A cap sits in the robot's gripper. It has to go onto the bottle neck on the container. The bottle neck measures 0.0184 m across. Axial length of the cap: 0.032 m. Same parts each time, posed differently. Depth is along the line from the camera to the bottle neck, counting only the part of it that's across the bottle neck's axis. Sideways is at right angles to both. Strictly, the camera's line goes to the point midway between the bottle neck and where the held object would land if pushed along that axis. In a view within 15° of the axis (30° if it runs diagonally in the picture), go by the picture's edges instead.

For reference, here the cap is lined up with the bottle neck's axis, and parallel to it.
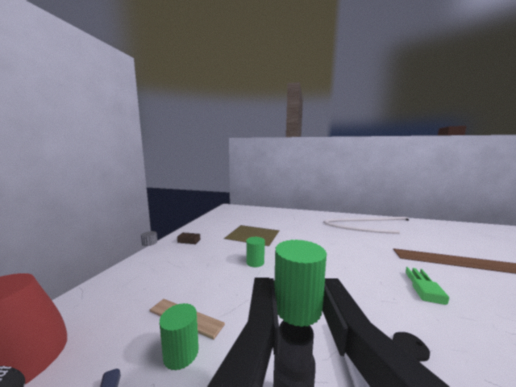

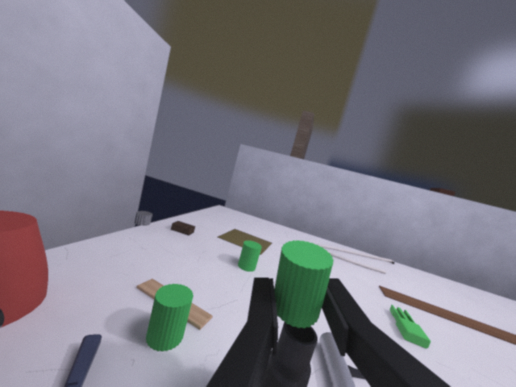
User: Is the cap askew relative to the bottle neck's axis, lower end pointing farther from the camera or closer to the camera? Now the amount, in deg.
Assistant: Farther, 11 degrees
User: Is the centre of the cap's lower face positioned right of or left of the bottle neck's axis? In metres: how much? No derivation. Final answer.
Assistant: Left, 0.0060 m
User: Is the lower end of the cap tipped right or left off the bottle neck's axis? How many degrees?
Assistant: Right, 4 degrees
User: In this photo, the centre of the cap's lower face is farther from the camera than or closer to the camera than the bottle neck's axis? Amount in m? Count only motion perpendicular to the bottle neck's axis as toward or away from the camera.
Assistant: Closer, 0.0027 m
